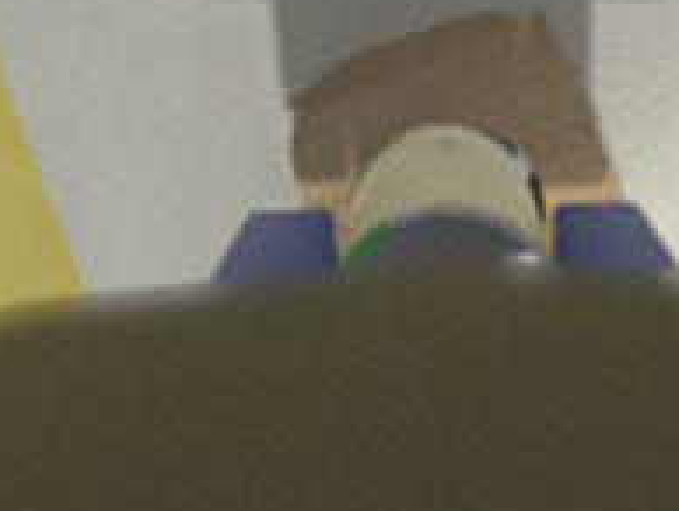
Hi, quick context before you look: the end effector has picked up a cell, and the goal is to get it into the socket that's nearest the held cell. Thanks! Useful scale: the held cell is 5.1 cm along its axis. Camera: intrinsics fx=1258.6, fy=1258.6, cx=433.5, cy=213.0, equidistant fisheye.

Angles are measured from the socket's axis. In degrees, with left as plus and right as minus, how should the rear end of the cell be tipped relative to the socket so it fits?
+5°
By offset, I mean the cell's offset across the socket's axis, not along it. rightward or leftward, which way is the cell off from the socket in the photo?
leftward
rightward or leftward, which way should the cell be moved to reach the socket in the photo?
rightward
